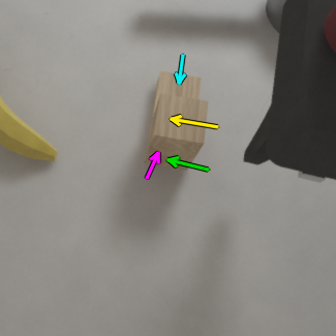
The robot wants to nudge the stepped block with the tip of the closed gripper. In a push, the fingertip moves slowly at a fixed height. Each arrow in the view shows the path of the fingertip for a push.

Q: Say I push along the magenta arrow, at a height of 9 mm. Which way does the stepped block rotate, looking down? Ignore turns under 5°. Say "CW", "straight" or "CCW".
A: straight
